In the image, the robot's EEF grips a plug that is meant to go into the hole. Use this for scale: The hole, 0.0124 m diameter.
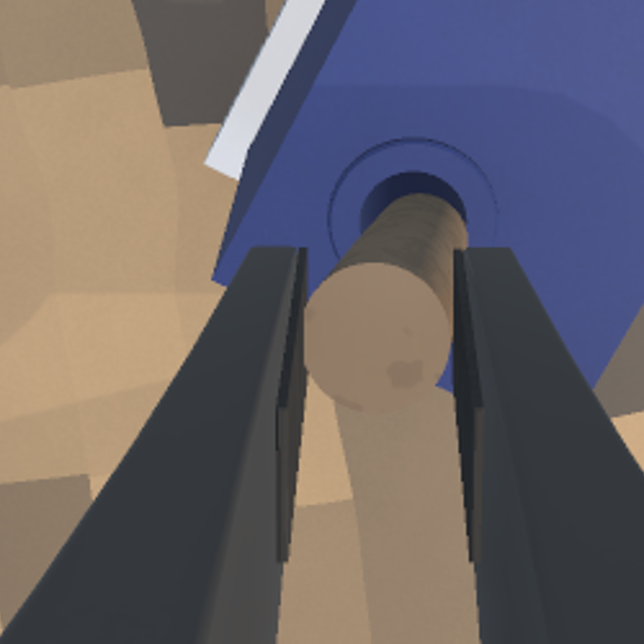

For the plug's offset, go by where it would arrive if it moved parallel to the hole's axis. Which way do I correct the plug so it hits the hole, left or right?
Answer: left

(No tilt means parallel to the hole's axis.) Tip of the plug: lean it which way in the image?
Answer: Left

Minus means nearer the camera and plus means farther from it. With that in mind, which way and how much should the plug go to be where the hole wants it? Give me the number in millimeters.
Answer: -1 mm

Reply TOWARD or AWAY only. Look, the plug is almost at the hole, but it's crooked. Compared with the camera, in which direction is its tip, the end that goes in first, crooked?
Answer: AWAY
